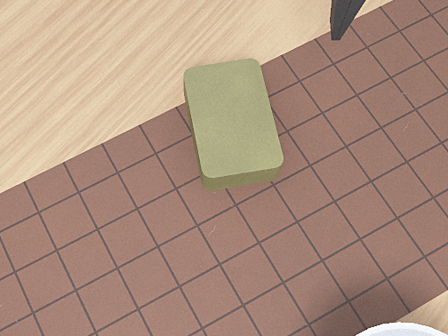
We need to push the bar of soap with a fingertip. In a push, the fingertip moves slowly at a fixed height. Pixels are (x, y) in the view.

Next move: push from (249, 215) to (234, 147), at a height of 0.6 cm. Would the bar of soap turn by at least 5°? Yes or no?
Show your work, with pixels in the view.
In the view, it goes mostly up.
The center of mass is at (230, 123).
The push's line passes through the center of mass.
Pushing up, through the center of mass, slides it with almost no turn.
Answer: No
